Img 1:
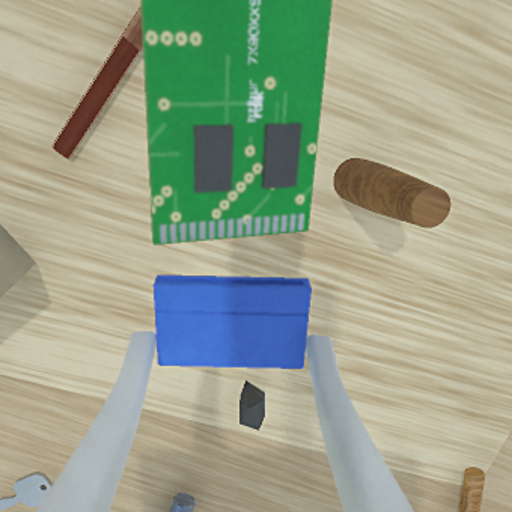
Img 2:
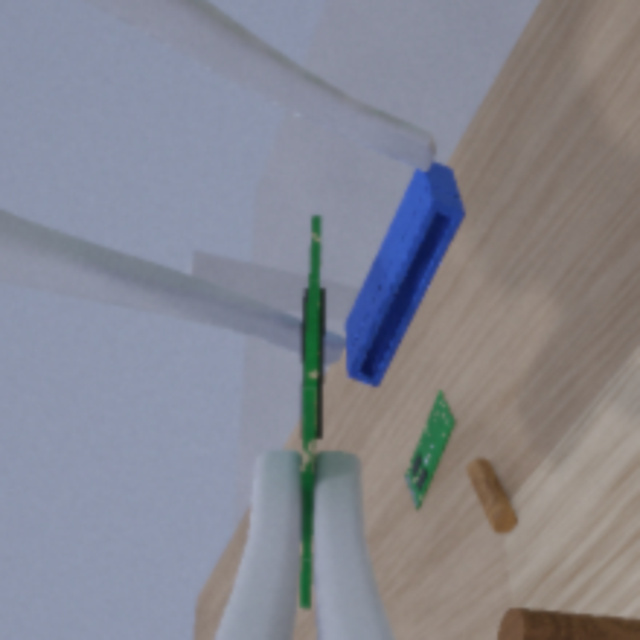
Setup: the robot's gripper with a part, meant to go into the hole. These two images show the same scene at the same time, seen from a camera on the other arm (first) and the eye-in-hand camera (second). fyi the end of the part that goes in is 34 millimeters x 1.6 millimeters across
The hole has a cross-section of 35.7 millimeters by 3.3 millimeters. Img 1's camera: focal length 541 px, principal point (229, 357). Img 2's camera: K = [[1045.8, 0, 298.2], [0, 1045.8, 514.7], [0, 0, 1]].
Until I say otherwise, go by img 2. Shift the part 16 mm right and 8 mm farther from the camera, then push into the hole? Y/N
No. Twist the part 21 degrees clockwise, as seen from its back end. Then make that move, and guide it straight in.
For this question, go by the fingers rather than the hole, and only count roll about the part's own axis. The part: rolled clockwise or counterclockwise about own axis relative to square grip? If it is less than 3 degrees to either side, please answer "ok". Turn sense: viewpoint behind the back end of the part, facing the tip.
ok
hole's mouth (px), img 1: (232, 280)
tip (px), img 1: (233, 237)
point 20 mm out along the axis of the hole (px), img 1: (234, 201)
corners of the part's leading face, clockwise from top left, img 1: (152, 243), (305, 229), (308, 231), (154, 245)
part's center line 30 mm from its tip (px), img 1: (238, 74)
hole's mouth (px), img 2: (403, 300)
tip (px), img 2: (315, 308)
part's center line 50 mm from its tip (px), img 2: (308, 476)
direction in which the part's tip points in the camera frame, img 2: [0.03, -0.61, 0.79]
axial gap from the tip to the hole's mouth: 17 mm
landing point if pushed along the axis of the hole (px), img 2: (315, 267)
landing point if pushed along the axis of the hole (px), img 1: (231, 311)
